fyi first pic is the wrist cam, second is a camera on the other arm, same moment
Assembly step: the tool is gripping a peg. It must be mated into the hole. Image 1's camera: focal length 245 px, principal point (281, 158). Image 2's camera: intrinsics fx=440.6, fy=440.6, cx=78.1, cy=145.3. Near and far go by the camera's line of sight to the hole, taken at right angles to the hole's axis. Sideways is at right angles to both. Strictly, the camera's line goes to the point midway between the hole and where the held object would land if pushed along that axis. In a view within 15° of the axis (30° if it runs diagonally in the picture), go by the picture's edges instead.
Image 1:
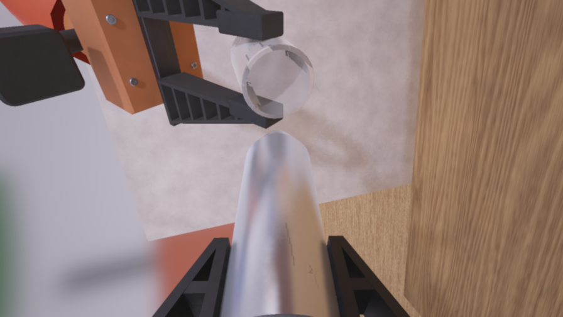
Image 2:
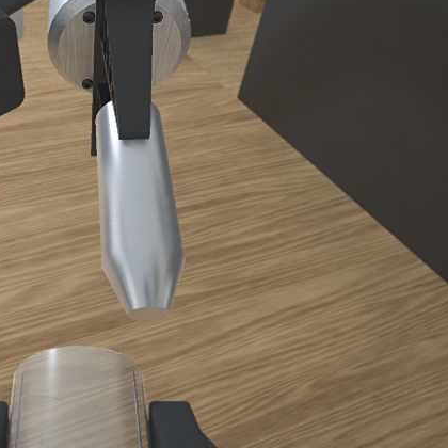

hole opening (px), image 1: (279, 84)
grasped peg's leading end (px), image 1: (277, 141)
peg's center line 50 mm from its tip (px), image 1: (278, 252)
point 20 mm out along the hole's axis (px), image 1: (293, 104)
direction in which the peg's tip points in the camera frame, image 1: [-0.02, -0.59, 0.81]
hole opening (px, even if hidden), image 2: (78, 378)
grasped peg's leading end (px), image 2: (148, 314)
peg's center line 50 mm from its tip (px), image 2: (132, 160)
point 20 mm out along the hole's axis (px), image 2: (78, 304)
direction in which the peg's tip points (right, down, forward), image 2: [0.01, 0.77, -0.63]
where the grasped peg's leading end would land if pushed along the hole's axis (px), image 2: (156, 369)
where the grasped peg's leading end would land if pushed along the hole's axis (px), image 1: (269, 125)

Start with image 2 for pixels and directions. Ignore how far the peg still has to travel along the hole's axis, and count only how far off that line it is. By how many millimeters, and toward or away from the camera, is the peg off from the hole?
2.9 mm toward the camera.

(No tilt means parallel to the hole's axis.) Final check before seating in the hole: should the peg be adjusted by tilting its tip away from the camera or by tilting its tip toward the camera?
It should be adjusted by tilting its tip 14° toward the camera.

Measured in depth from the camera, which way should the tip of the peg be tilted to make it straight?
Toward the camera
